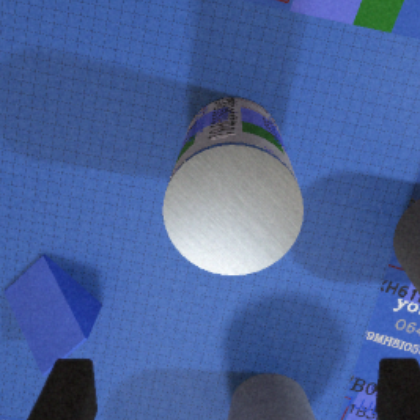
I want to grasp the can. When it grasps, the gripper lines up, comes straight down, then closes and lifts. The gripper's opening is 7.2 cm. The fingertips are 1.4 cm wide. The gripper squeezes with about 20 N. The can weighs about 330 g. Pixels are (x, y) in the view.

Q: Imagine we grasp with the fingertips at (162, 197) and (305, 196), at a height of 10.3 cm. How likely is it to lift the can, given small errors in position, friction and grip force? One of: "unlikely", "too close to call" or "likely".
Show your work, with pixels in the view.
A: Way in: clear.
The fingers overlap it by 1.9 cm from their tips.
Width at the pads: 6.5 cm
Once gripped, the pads press on it head-on.
Weight: about 330 g
Center of mass: (233, 171), 0.0 cm horizontally from the middle of where it's gripped
The pads can hold that.
Answer: likely
